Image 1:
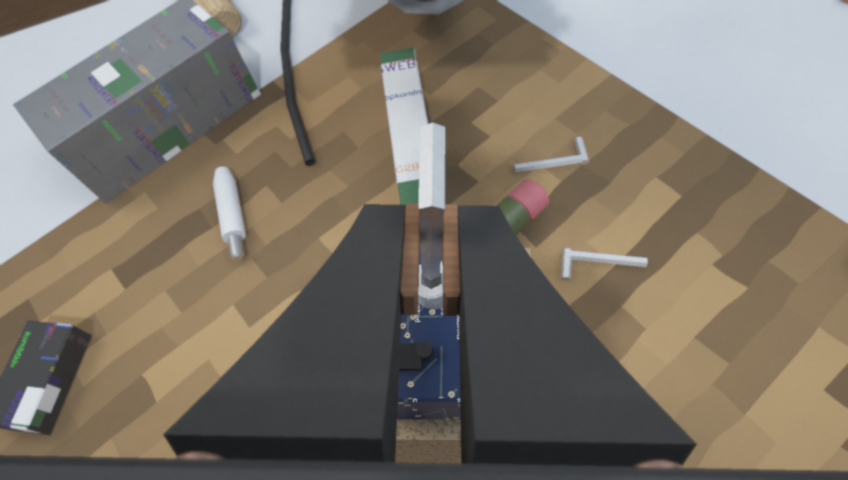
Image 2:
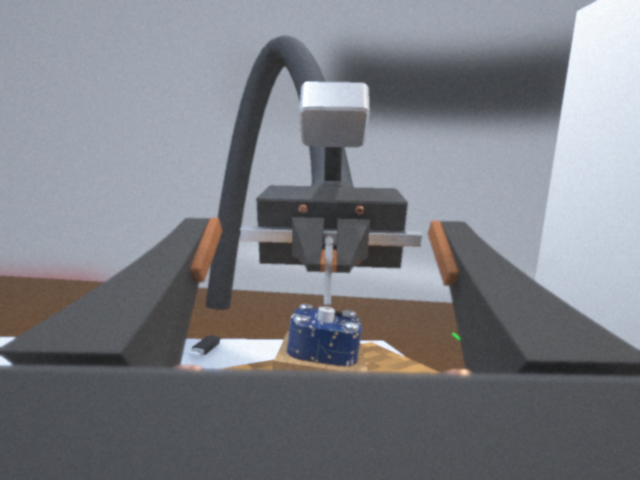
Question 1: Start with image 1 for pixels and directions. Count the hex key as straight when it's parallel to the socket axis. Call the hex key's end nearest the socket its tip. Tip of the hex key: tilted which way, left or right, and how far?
4° to the left
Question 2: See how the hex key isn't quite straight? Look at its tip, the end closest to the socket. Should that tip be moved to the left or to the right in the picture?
Right
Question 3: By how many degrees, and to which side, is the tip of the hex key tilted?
4° to the left
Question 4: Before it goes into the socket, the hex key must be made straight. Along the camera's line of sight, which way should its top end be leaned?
Away from the camera
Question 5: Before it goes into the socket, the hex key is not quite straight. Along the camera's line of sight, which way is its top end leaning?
Toward the camera
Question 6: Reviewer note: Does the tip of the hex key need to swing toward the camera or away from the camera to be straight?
The tip needs to swing 8° toward the camera.
